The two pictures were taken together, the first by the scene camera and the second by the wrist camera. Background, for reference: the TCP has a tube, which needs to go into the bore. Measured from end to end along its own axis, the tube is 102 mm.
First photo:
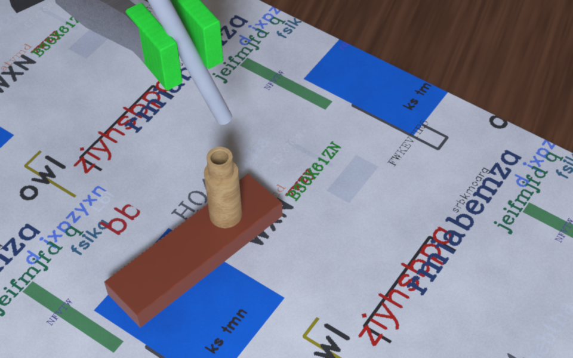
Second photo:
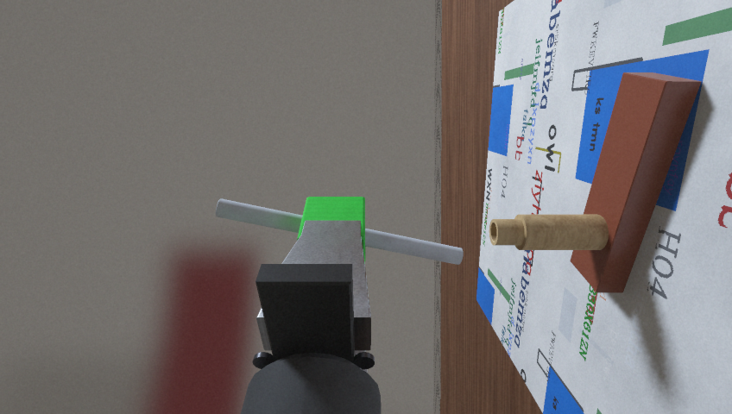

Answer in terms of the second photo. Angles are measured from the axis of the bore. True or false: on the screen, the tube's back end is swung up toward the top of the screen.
True

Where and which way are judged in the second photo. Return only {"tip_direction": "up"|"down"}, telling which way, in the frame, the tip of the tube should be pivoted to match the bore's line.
{"tip_direction": "up"}

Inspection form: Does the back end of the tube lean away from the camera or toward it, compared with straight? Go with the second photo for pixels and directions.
The back end leans 10° toward the camera.

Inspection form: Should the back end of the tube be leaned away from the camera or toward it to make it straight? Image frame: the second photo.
The back end should be leaned 10° away from the camera.

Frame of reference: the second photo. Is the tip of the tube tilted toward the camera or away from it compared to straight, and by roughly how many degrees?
Away from the camera, 10°

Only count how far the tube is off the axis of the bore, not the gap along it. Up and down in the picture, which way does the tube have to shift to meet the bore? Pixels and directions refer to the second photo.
Up
